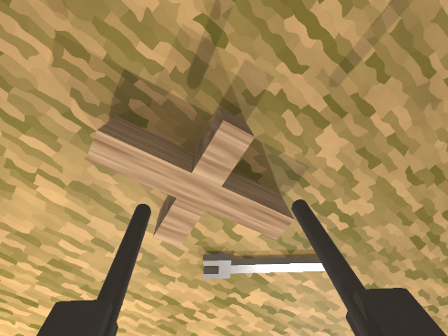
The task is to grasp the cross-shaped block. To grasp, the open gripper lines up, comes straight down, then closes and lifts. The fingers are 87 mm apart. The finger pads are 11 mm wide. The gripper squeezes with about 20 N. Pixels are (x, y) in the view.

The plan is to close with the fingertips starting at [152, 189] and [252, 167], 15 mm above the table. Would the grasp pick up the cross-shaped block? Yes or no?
Yes
